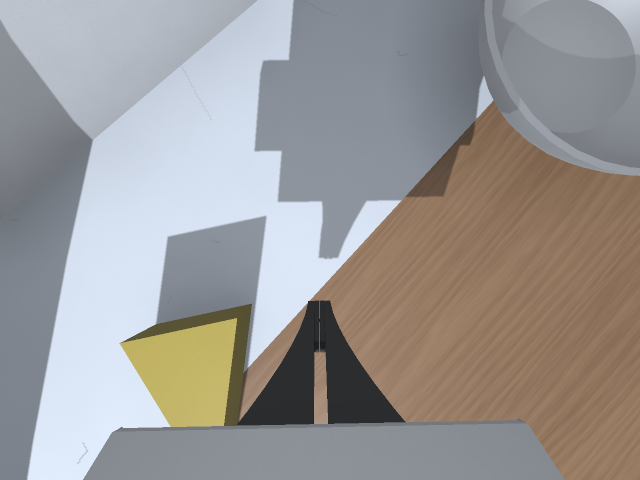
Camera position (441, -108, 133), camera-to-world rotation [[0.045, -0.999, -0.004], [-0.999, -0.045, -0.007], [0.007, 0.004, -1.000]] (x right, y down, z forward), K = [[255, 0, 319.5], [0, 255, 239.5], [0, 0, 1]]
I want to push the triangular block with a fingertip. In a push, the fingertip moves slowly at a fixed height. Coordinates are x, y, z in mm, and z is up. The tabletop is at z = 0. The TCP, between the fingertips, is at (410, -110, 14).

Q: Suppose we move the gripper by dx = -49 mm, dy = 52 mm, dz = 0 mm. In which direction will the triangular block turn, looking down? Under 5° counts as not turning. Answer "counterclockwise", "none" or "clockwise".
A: clockwise

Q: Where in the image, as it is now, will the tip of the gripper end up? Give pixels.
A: (201, 406)
